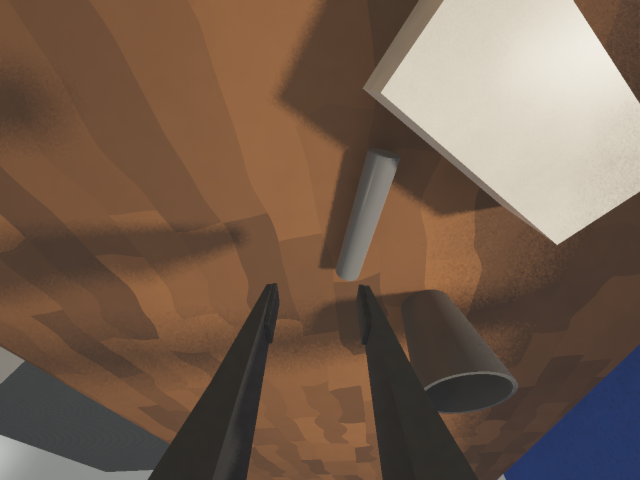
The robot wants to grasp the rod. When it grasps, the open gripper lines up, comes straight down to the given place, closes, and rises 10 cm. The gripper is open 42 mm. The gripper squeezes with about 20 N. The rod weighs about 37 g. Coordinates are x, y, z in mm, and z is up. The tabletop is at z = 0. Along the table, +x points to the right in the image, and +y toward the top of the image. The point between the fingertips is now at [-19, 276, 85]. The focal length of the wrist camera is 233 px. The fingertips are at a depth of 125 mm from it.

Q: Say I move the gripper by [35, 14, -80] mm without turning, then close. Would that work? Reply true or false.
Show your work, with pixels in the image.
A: Open fingertips: [337, 204] and [390, 204]
Their height above the table: 6 mm
Way in: clear.
The fingers overlap it by 16 mm from their tips.
Width at the pads: 23 mm
Once gripped, the pads press on it about 5° from head-on.
Weight: about 37 g
Center of mass: [362, 222], 13 mm horizontally from the middle of where it's gripped
The pads can hold that.
Answer: true
